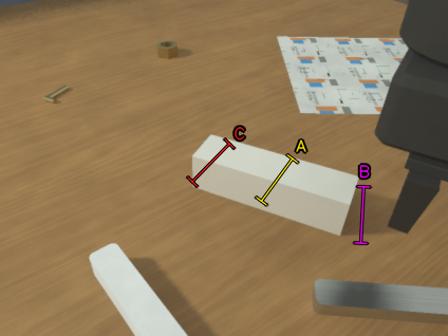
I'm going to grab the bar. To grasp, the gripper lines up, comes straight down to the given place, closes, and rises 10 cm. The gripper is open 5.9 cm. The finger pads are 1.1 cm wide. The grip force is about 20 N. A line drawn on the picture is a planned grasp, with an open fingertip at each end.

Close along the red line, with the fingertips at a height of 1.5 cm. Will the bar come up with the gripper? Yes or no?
Yes
